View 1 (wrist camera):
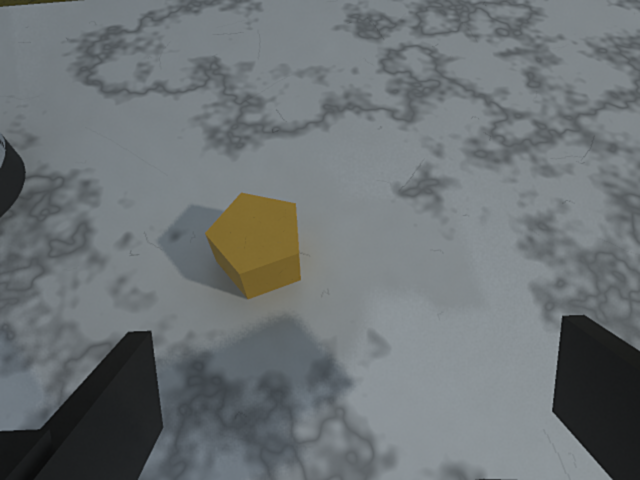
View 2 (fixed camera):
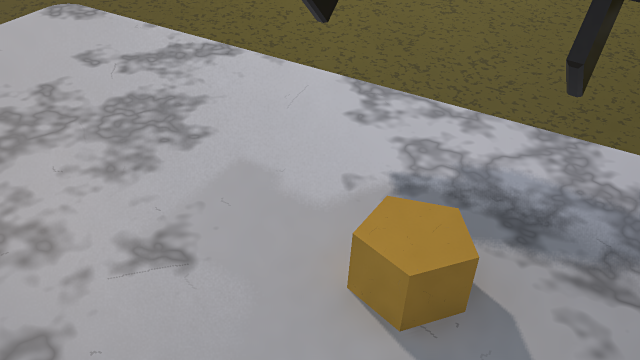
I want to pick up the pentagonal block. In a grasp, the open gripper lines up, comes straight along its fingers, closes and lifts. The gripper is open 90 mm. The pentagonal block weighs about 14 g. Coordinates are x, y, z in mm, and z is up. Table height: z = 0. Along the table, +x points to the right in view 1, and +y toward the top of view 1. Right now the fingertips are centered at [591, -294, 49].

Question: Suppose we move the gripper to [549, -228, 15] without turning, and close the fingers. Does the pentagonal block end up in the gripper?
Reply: Yes.

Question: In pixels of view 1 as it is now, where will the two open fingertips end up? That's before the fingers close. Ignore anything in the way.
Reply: [106, 221] and [351, 213]

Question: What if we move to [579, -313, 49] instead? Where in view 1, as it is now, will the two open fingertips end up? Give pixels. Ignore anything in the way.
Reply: [81, 474] and [520, 454]
